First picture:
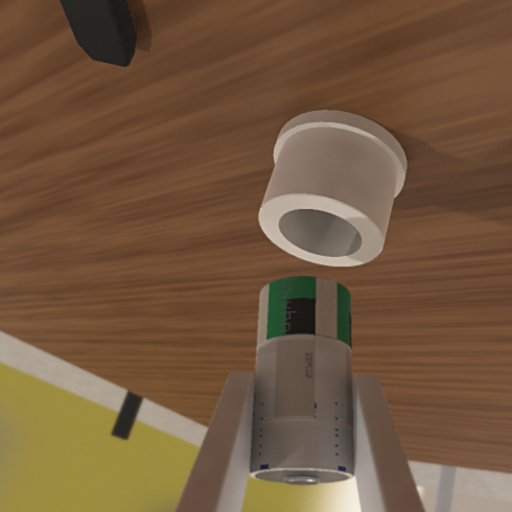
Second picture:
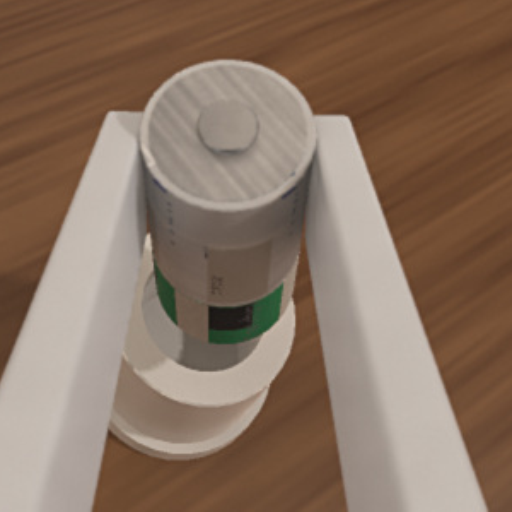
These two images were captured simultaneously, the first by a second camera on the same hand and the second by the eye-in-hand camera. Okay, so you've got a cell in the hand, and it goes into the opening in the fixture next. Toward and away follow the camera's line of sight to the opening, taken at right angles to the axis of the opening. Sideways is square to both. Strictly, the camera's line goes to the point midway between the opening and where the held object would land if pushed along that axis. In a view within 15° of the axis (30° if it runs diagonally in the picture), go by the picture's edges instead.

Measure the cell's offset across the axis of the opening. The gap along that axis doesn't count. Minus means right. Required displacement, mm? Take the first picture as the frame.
0.8 mm
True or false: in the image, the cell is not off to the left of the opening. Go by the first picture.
True
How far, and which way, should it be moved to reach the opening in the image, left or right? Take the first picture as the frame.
0.8 mm left
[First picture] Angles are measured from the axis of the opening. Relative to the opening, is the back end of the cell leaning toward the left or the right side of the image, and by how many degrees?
Toward the right side, 13 degrees
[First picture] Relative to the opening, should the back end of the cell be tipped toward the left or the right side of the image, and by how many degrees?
Toward the left side, 13 degrees
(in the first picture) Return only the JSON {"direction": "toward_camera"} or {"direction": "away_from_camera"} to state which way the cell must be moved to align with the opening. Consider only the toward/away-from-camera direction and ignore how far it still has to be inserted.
{"direction": "away_from_camera"}
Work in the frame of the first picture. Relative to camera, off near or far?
Near
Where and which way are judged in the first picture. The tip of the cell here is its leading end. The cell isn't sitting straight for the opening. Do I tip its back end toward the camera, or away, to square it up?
Away
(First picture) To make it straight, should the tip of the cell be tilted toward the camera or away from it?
The tip should be tilted 2° toward the camera.
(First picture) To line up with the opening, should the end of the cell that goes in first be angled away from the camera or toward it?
toward
